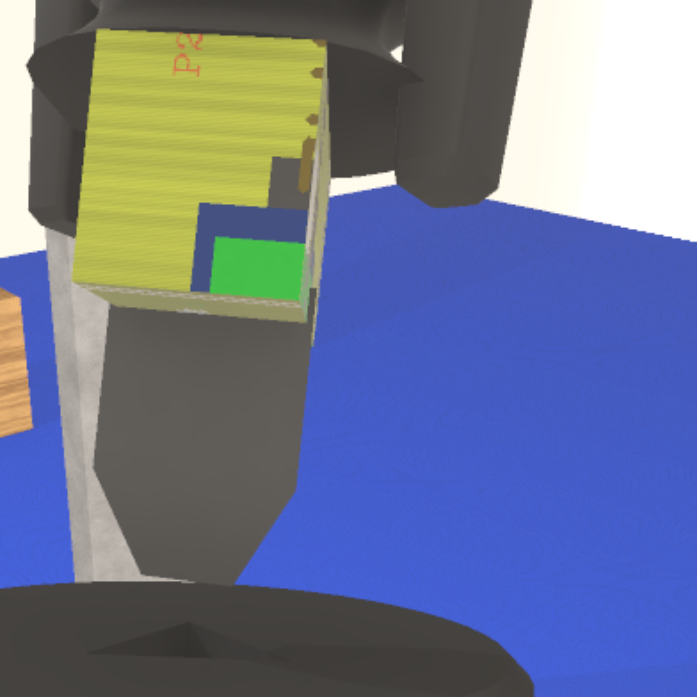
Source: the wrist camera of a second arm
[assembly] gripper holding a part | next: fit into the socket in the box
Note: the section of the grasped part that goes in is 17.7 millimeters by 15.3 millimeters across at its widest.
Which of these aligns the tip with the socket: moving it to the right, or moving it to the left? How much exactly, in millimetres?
0.1 mm right

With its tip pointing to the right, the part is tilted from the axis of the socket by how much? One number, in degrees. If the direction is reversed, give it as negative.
-4

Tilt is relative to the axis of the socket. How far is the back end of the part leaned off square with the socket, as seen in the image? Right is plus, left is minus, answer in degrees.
4°

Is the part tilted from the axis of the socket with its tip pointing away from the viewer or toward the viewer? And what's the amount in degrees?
0 degrees

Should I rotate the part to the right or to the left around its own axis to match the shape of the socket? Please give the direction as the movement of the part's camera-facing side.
Right

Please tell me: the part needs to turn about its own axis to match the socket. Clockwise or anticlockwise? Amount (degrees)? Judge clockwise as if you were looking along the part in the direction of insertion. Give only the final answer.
8 degrees anticlockwise

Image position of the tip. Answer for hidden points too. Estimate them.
[190, 577]

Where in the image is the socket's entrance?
[188, 644]

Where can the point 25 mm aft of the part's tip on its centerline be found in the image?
[218, 302]

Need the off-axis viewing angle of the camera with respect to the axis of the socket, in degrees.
78

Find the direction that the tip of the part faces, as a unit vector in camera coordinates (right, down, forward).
[-0.10, 0.99, 0.01]

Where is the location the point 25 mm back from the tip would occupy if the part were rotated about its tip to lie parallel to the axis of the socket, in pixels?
[199, 300]

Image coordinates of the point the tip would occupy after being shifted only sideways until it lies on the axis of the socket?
[190, 577]

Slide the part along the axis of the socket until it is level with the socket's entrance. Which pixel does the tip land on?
[187, 644]
